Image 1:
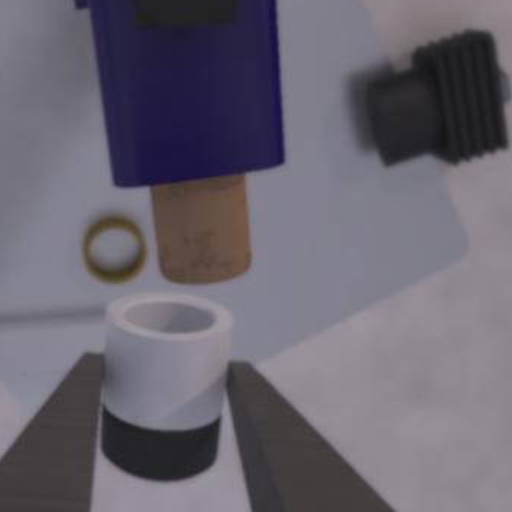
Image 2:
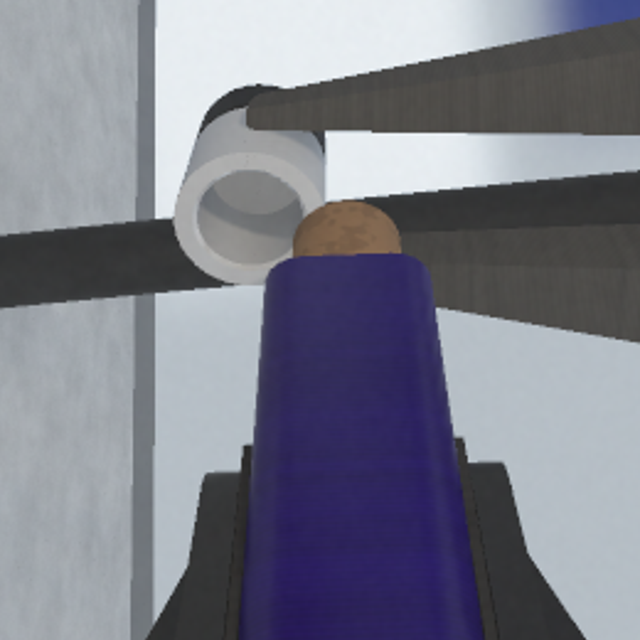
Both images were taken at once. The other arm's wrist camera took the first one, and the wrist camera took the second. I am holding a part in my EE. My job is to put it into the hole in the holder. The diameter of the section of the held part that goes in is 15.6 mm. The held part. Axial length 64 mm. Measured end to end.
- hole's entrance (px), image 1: (169, 314)
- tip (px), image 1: (205, 269)
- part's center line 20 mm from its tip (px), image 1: (194, 153)
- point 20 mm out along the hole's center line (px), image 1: (177, 216)
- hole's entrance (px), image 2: (249, 221)
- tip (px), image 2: (346, 240)
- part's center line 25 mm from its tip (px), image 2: (351, 375)
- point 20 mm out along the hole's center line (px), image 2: (238, 290)
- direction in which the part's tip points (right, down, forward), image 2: [-0.02, -0.54, 0.84]
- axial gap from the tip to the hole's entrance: 15 mm
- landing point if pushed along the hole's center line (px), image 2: (344, 192)
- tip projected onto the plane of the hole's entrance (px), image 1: (197, 348)
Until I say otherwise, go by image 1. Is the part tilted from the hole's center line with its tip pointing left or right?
right
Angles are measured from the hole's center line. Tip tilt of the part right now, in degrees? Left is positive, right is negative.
-10.4°
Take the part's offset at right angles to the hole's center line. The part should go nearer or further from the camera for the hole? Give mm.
Further, 15 mm.
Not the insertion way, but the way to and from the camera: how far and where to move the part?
15 mm farther from the camera
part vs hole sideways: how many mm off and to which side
6 mm, right
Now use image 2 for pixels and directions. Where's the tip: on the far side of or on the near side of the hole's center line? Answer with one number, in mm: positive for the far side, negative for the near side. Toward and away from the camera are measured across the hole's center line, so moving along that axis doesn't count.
-6
